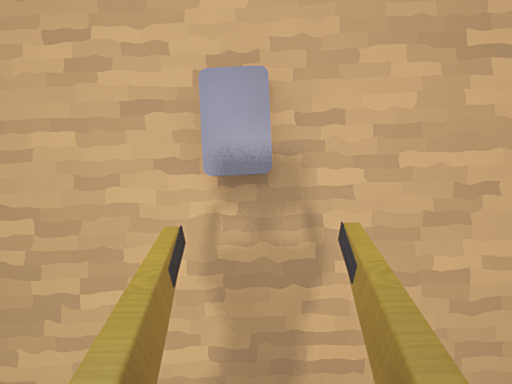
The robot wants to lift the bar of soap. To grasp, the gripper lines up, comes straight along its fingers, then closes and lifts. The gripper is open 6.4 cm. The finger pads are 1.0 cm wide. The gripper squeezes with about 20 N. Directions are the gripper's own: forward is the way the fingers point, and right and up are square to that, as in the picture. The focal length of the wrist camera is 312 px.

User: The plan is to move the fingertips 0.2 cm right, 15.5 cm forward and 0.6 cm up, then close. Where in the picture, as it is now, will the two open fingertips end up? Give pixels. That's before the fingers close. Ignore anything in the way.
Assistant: [220, 93] and [300, 91]

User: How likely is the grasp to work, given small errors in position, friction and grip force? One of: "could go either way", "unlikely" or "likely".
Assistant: unlikely

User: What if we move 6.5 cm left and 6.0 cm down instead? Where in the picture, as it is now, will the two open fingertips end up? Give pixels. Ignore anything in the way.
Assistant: [79, 318] and [199, 316]

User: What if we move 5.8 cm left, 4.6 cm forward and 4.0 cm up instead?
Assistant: [62, 103] and [201, 99]

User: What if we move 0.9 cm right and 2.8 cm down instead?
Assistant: [212, 276] and [350, 273]

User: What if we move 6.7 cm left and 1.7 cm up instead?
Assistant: [2, 206] and [167, 202]

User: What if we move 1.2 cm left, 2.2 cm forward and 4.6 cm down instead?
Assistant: [183, 266] and [298, 264]

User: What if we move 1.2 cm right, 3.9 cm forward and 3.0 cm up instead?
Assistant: [215, 125] and [356, 122]

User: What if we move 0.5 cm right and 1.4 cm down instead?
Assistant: [200, 256] and [346, 253]

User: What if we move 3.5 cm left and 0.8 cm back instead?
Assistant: [93, 249] and [255, 246]
